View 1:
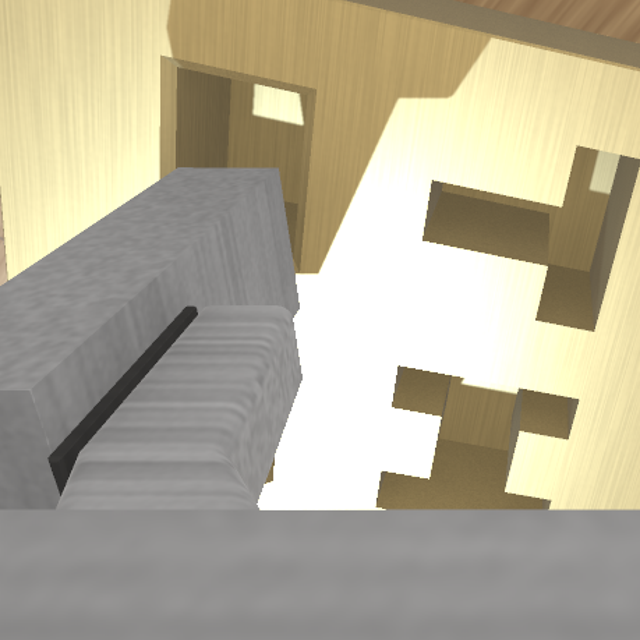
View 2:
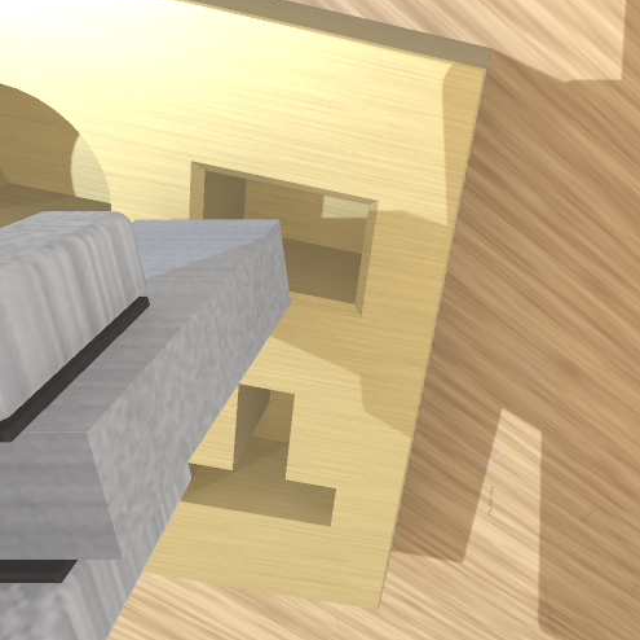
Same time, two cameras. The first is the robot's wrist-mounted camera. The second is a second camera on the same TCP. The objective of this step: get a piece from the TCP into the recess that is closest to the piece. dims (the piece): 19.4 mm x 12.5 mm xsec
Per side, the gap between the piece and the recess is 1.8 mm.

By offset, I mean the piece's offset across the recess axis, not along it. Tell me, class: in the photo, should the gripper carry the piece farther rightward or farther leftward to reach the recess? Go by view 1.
It should carry it farther leftward.

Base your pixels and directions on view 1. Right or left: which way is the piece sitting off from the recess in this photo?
right

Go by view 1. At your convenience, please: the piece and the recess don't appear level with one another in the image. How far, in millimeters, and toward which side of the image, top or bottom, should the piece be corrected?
Toward the top, 8 mm

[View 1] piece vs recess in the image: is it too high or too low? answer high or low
low

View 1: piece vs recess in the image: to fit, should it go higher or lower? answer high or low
high

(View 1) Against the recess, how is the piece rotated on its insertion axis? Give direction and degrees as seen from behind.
Anticlockwise 13°

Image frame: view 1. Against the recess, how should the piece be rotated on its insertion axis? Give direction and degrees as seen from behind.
Clockwise 13°

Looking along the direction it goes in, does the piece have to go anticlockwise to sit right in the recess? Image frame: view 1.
No
